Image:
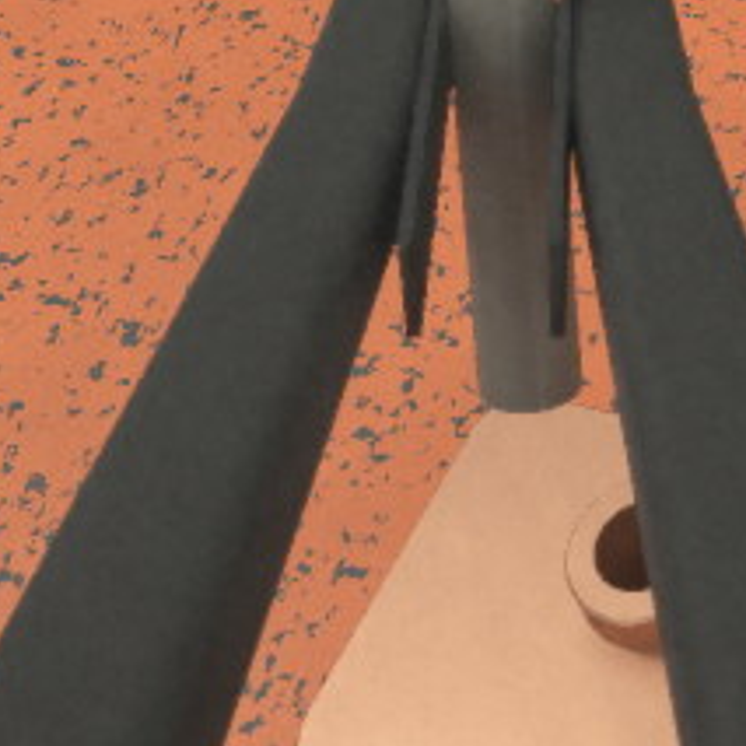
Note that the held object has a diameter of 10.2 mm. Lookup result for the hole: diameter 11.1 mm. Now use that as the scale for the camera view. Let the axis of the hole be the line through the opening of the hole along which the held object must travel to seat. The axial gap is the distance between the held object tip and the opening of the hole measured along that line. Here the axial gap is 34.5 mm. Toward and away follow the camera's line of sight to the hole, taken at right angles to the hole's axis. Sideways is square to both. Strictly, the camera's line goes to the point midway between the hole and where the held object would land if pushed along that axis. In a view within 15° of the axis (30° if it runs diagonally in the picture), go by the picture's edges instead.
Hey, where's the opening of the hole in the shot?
(641, 545)
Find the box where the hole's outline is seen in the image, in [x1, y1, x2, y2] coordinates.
[593, 501, 689, 591]
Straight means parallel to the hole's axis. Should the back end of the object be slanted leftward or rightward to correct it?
It should be slanted leftward.
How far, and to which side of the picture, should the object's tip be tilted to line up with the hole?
21° to the right
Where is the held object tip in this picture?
(530, 386)
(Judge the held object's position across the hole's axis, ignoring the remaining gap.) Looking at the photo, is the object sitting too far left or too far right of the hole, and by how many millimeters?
Too far left, 2.4 mm
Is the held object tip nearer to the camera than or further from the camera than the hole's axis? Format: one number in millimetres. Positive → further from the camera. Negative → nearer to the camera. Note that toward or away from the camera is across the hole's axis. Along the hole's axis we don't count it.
-3.8
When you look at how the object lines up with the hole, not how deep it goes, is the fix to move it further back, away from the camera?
Yes
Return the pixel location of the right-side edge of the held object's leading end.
(580, 375)
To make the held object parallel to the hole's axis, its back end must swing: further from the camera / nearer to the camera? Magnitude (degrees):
Nearer, 16°
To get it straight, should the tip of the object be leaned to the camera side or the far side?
Lean it 16° to the far side.
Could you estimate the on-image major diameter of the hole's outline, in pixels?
102 px
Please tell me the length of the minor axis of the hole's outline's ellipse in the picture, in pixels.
84 px
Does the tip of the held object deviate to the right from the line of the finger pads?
Yes
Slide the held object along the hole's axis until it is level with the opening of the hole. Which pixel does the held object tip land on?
(636, 582)
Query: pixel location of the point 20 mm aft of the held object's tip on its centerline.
(515, 194)
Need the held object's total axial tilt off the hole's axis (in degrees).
26°
